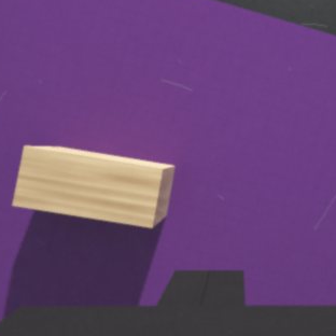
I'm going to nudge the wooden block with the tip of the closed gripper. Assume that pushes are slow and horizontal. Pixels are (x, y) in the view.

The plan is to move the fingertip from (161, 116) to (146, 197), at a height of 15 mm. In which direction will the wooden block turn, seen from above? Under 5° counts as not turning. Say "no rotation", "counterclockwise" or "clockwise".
clockwise
